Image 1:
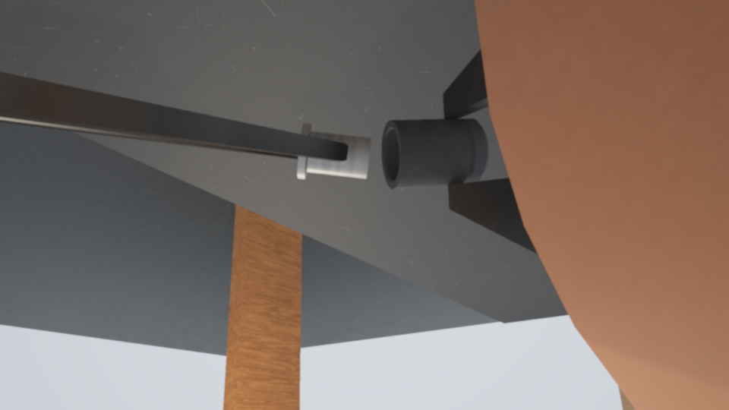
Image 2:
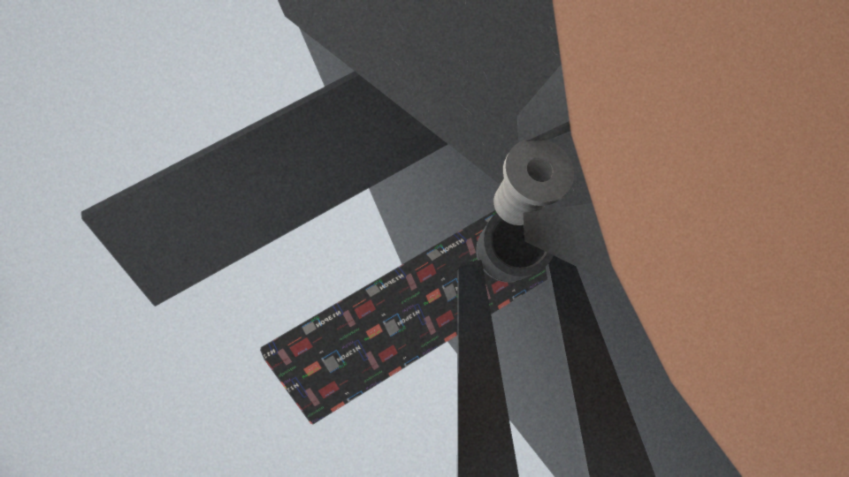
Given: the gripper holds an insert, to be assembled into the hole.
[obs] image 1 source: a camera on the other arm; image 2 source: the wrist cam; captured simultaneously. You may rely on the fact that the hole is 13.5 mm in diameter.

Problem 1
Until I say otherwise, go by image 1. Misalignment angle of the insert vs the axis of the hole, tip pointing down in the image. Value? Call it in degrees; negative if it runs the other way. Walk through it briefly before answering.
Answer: Tip at (368, 158)
10 mm back along its center line: (332, 154)
If it were straight, that would be at (332, 159)
The difference has a component of 5.6 px up in the image
At about 3.68 px/mm, that's 5.6 / 3.68 = 1.5 mm
Its rear end leans asin(1.5 / 10) = 9° that way, so its tip points down in the image
So: +9
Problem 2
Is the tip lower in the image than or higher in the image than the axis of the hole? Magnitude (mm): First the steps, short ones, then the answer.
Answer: Tip at (368, 158), hole at (391, 154)
Gap along the axis ≈ 4.0 mm
Pushed straight in, it lands at (382, 157)
Its miss has a component of 2.7 px down in the image
Scale that way ≈ 3.72 px/mm
Offset = 2.7 / 3.72 = 0.7 mm
So: Lower, 0.7 mm
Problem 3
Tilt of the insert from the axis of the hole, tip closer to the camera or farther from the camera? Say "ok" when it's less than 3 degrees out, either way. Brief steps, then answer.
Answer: If it were straight, the insert would be seen about 75° from end-on
It's seen about 87° from end-on
Its rear end leans 87 - 75 = 12° farther from the camera, so its tip points closer to the camera
So: Closer
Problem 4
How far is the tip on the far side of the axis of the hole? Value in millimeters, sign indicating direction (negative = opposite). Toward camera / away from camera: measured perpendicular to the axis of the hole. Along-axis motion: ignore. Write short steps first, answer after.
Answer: Tip at (368, 158), hole at (391, 154)
Gap along the axis ≈ 4.0 mm
Pushed straight in, it lands at (382, 157)
Its miss has a component of 9.0 px farther from the camera
Scale that way ≈ 1.06 px/mm
Offset = 9.0 / 1.06 = 8.5 mm
So: +8.5
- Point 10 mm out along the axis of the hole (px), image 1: (353, 156)
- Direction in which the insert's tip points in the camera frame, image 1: [0.99, 0.11, 0.05]
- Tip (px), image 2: (516, 203)
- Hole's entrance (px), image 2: (520, 240)
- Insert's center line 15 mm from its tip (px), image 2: (535, 176)
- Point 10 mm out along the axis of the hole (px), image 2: (526, 234)
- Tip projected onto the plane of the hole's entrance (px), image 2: (514, 206)
